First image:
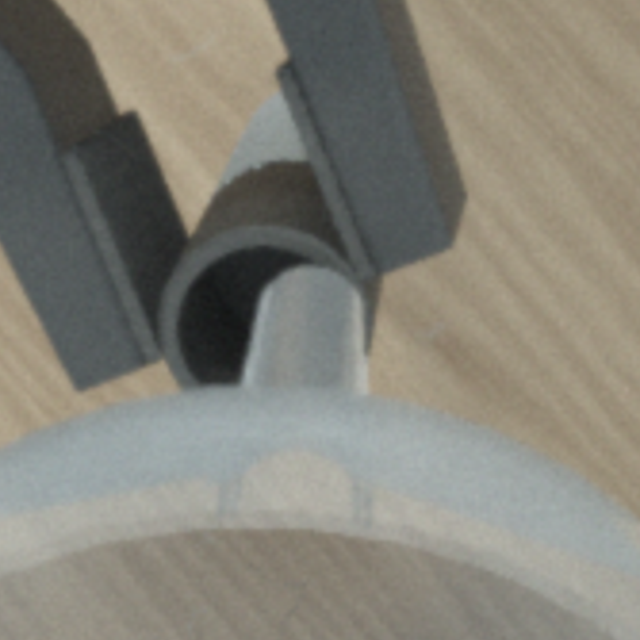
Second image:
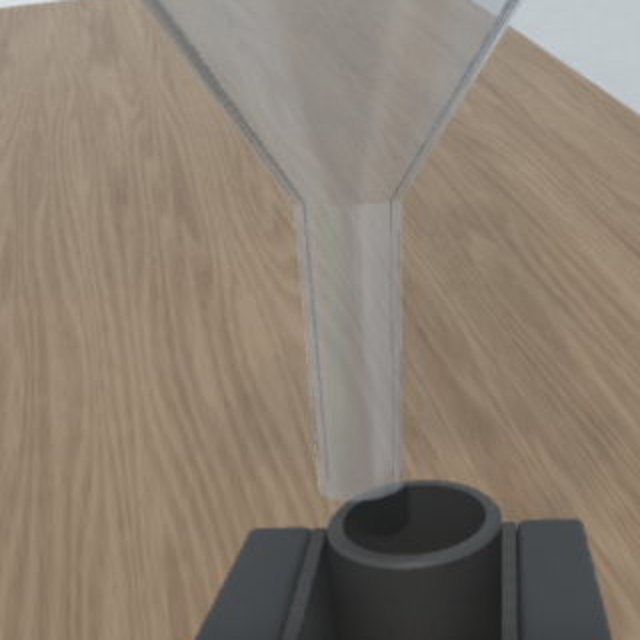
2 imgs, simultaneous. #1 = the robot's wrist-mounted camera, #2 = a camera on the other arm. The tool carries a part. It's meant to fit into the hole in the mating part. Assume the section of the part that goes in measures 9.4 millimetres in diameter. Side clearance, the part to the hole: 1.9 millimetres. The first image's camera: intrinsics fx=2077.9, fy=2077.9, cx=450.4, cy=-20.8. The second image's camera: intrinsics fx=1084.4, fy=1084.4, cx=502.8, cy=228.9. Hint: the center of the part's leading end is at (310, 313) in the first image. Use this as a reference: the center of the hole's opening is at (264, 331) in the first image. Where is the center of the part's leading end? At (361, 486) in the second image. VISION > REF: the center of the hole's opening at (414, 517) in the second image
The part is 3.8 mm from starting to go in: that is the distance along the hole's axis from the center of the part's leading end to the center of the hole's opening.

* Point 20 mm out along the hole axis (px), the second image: (401, 310)
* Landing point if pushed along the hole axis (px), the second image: (364, 525)
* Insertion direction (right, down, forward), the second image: [0.04, 0.97, 0.23]
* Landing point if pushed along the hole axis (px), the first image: (315, 297)
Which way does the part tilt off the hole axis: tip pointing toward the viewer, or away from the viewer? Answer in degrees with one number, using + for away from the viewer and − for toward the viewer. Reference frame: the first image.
-7
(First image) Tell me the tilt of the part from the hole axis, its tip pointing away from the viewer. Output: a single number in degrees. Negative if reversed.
-7
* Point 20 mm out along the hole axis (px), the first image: (230, 433)
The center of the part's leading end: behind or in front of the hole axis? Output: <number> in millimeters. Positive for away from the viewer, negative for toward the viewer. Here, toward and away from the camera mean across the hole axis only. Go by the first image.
-4
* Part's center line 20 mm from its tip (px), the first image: (299, 457)
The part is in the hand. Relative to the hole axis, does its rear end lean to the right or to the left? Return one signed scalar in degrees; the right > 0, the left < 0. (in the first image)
5
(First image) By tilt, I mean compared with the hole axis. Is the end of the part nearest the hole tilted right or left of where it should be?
left
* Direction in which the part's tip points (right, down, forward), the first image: [-0.03, -0.30, 0.95]
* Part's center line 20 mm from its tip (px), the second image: (350, 267)
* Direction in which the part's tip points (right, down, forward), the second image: [0.04, 1.00, 0.09]
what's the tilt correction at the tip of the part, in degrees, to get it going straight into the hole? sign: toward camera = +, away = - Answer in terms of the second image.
-8°
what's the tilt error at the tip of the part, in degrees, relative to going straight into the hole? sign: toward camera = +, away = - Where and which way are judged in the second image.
+8°
